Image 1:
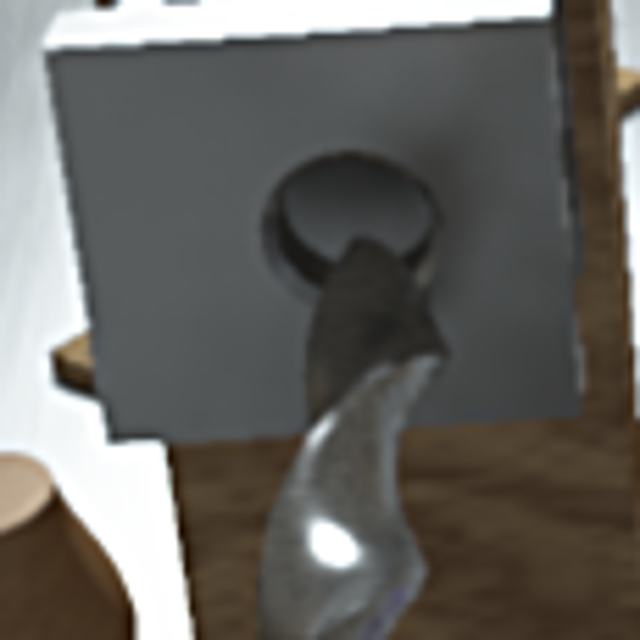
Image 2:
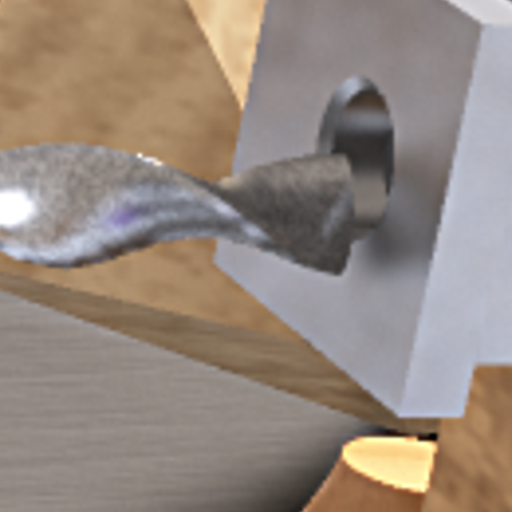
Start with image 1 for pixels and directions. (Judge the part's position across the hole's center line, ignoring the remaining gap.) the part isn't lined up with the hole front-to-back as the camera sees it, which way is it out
back, away from the camera
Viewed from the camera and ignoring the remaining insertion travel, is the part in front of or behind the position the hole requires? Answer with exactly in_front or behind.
behind
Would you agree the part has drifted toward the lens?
No
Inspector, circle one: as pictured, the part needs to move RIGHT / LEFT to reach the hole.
Left
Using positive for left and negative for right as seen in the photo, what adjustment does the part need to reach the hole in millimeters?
+3.0 mm
